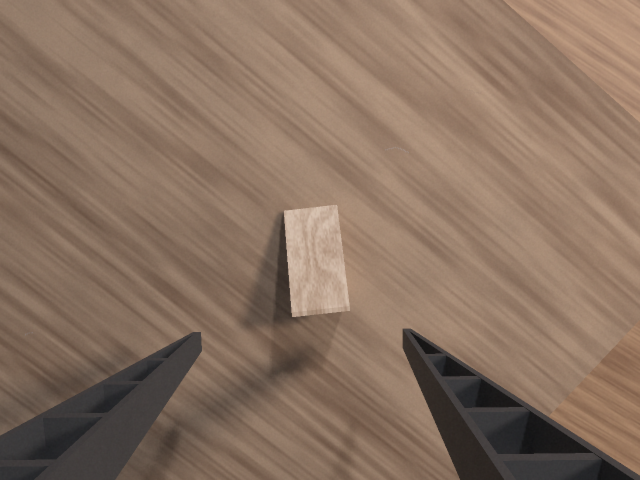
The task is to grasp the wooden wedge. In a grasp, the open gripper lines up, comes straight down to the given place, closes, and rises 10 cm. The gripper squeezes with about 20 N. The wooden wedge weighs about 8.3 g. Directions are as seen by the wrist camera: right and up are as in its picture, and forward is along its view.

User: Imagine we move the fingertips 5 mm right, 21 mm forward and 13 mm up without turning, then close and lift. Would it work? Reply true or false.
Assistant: true

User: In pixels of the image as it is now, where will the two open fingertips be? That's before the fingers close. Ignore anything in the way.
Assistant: [225, 300] and [403, 297]

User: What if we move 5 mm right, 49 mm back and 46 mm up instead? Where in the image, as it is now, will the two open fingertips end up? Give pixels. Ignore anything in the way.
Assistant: [167, 212] and [457, 206]

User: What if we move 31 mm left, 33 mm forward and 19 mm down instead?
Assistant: [155, 365] and [321, 363]

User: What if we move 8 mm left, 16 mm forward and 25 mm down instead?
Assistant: [193, 391] and [376, 388]
